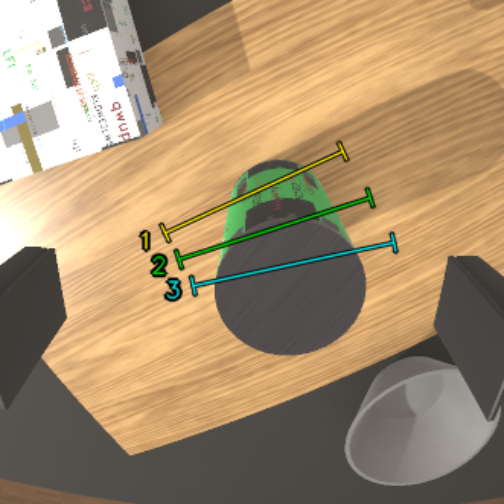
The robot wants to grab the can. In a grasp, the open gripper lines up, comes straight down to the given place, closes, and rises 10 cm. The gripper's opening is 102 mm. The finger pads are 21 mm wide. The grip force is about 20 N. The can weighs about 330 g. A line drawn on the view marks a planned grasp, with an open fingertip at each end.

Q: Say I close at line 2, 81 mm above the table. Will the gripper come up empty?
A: No.
